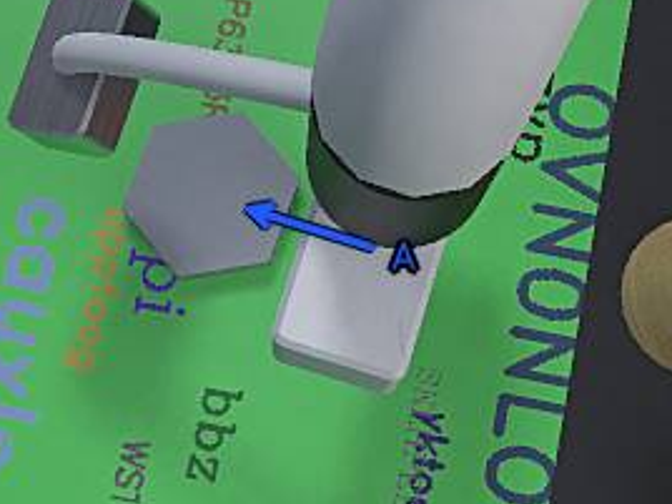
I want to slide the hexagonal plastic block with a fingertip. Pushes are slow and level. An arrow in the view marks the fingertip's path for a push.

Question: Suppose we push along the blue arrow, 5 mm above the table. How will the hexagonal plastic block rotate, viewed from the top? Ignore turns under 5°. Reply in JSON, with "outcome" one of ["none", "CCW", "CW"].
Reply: {"outcome": "none"}
